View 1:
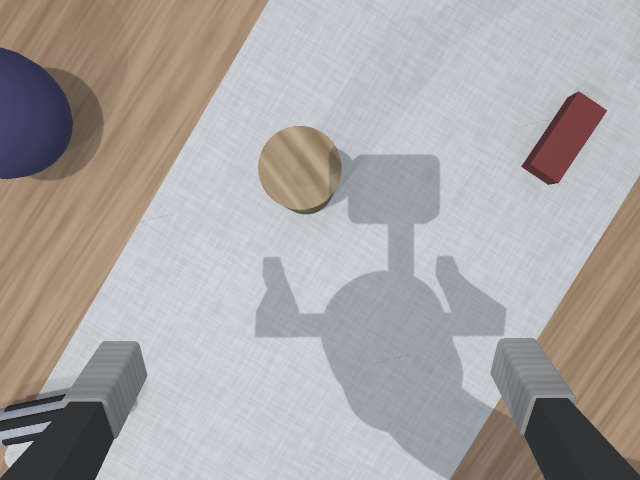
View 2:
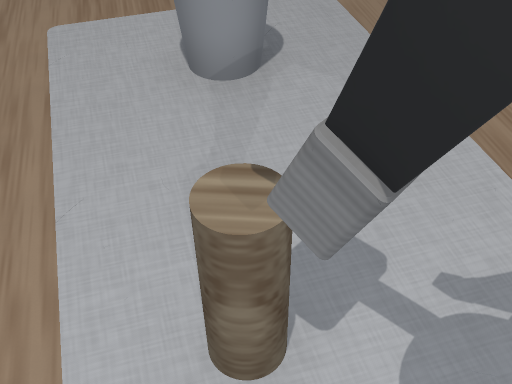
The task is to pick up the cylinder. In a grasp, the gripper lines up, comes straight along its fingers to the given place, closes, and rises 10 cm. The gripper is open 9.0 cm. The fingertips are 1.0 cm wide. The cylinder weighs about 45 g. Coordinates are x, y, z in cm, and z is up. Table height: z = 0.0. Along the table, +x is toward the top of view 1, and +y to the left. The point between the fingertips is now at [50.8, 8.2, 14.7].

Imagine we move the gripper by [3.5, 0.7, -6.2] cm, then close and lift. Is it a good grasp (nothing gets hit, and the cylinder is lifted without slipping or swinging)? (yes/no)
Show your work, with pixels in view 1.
Open fingertips: [191, 222] and [413, 221]
Their height above the table: 8.5 cm
Way in: clear.
Between the pads: nothing. They close 0.2 cm short of it.
Answer: no

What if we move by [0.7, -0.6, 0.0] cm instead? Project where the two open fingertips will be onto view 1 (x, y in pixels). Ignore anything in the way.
[165, 331] and [515, 329]

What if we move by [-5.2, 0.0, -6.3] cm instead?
[210, 432] and [427, 430]

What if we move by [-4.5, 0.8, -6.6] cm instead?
[192, 414] and [406, 412]

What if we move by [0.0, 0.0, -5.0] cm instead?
[199, 315] and [437, 314]

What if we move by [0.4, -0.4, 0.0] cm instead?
[158, 344] and [507, 341]

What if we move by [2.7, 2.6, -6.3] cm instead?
[143, 242] and [364, 240]
